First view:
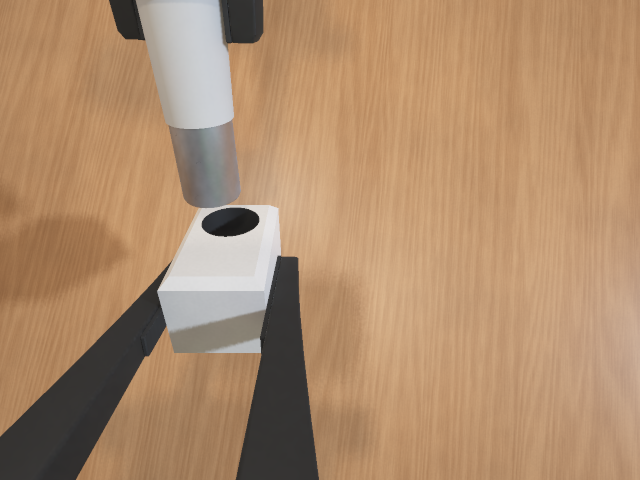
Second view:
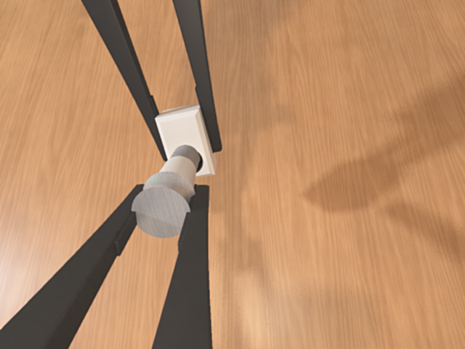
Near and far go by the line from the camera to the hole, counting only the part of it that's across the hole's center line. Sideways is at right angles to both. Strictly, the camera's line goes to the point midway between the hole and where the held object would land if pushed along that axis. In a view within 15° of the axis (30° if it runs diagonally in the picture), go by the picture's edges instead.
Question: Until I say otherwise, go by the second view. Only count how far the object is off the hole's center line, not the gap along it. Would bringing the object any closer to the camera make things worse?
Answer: Yes
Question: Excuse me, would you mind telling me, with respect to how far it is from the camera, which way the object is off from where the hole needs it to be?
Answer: Too near the camera
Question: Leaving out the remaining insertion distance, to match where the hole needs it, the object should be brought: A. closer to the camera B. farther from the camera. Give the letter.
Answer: B
